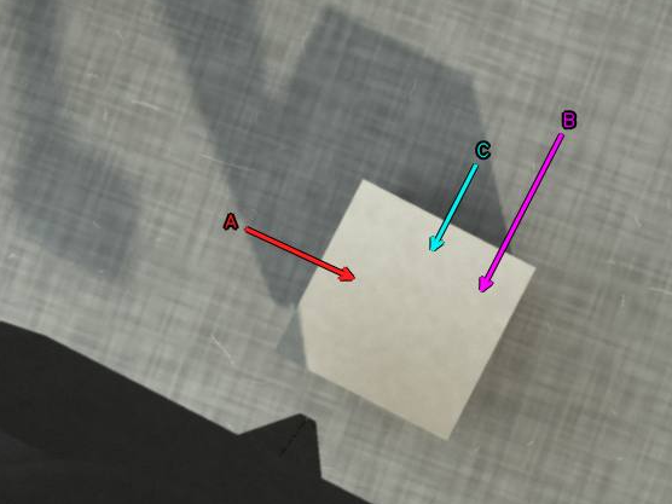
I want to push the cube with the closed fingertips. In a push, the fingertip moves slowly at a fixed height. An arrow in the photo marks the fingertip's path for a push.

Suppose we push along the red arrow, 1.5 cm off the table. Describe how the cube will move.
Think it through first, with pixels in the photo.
The push goes from [246, 229] to [351, 277].
In the photo, it goes mostly right.
The center of mass is at [406, 304].
The push's line passes through the center of mass.
Pushing right, through the center of mass, slides it with almost no turn.
Answer: It slides along with almost no turn.
